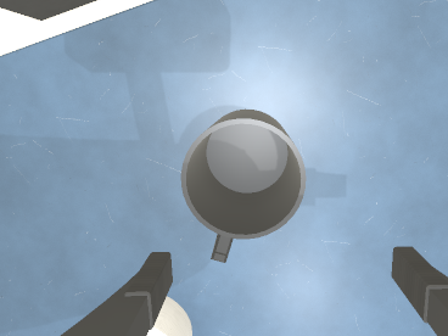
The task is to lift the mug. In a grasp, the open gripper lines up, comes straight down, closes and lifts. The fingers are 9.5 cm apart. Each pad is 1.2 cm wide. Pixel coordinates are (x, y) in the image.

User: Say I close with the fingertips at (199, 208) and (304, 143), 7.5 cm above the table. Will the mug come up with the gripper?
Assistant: Yes.
